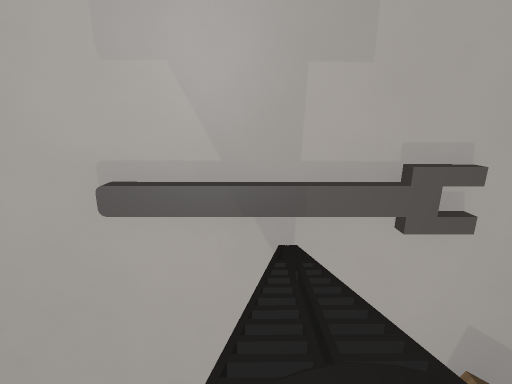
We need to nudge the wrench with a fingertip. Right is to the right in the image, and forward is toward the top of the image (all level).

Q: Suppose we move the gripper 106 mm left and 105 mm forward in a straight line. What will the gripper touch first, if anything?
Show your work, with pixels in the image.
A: Path of the gripper's tip: (287, 256) to (52, 39)
Height above the table: 5 mm to 5 mm
After 25 mm, a finger hits the wrench at (246, 216).
Answer: The wrench
